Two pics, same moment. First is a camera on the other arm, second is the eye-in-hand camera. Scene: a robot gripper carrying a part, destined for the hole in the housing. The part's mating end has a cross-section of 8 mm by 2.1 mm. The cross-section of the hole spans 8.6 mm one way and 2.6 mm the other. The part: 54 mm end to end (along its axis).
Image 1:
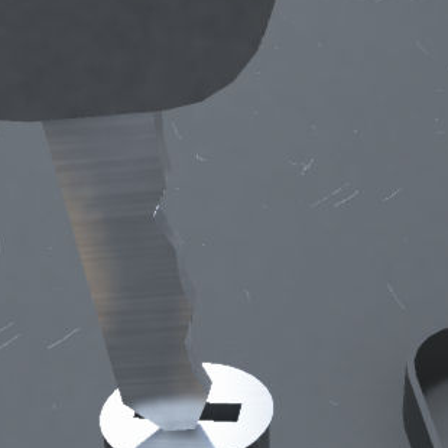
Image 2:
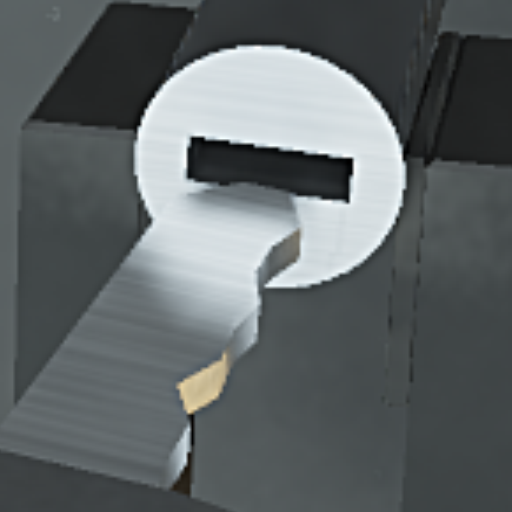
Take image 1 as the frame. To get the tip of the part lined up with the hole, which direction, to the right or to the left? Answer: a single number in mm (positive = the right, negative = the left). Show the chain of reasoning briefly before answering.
Leading end at (182, 422), hole at (188, 411)
Gap along the axis ≈ 0.3 mm
Pushed straight in, it lands at (182, 425)
Its miss has a component of 6.3 px to the left
Scale that way ≈ 12.49 px/mm
Offset = 6.3 / 12.49 = 0.5 mm
Answer: 0.5
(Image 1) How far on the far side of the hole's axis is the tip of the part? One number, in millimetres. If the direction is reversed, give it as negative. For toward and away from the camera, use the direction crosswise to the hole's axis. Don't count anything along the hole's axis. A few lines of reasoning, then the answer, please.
Image 1: leading end at (182, 422), hole at (188, 411)
Image 2: leading end at (264, 204), hole at (269, 169)
Let g be the gap along the axis, d the offset away from image 1's camera, and s the offset to the right in image 1
s ≈ -0.5 mm
In image 1 it looks -0.8 mm out along the axis: 0.81 g + 0.59 d = -0.8
In image 2 it looks 1.8 mm out along the axis: 0.48 g - 0.79 d - 0.39 s = 1.8
Solving: g = 0.3 mm, d = -1.8 mm
Answer: -1.8
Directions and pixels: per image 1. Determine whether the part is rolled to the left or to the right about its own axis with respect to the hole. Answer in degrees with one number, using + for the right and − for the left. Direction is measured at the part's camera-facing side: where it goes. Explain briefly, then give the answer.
Across its leading end, its midline runs from (167, 423) to (197, 420)
Matched to the hole, that would run from (167, 423) to (197, 420)
So it's rolled about 0°
Answer: 0
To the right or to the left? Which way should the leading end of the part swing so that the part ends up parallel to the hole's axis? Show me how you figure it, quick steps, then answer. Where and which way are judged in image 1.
Leading end at (182, 422)
30 mm back along its center line: (93, 74)
If it were straight, that would be at (158, 70)
The difference has a component of 65.1 px to the left
At about 15.14 px/mm, that's 65.1 / 15.14 = 4.3 mm
Its rear end leans asin(4.3 / 30) = 8° that way, so its leading end points to the right
Answer: left
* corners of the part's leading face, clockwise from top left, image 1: (170, 415), (199, 413), (194, 429), (165, 431)
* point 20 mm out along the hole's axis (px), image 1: (174, 194)
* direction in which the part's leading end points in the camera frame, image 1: [0.09, 0.87, 0.48]
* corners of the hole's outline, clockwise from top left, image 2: (188, 135), (354, 158), (349, 202), (185, 179)
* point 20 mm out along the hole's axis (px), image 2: (196, 368)
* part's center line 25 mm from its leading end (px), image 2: (88, 463)
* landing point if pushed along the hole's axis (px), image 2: (265, 201)
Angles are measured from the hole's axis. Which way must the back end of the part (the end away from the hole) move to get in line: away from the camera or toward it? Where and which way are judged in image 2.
Toward it
